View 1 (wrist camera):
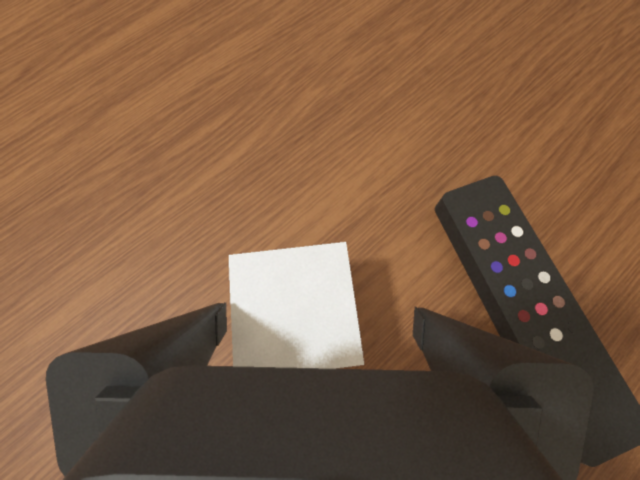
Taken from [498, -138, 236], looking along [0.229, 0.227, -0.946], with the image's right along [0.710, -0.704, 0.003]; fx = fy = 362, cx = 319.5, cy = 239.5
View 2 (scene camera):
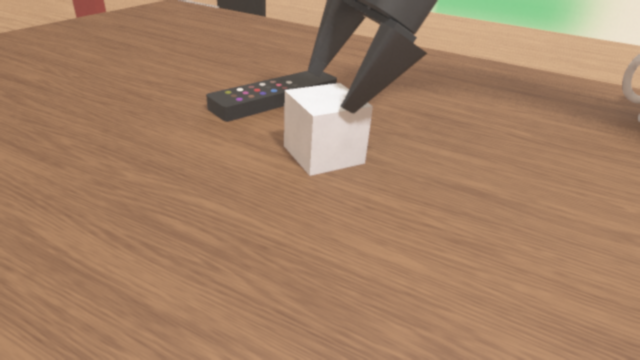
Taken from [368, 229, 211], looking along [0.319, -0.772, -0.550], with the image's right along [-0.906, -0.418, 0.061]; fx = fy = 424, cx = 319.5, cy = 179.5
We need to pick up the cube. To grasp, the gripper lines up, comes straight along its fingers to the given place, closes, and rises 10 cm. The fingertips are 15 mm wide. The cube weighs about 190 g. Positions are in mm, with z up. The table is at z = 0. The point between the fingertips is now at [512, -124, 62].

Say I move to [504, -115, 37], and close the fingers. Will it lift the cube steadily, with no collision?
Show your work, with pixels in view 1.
Open fingertips: [215, 320] and [379, 324]
Their height above the table: 37 mm
Way in: clear.
The fingers overlap it by 31 mm from their tips.
Width at the pads: 62 mm
Once gripped, the pads press on it head-on.
Weight: about 190 g
Center of mass: [296, 315]
The pads can hold that.
Answer: Yes.

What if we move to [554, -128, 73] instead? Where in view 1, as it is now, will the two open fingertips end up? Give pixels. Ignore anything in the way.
[295, 254] and [484, 258]

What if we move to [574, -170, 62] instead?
[387, 293] and [570, 297]
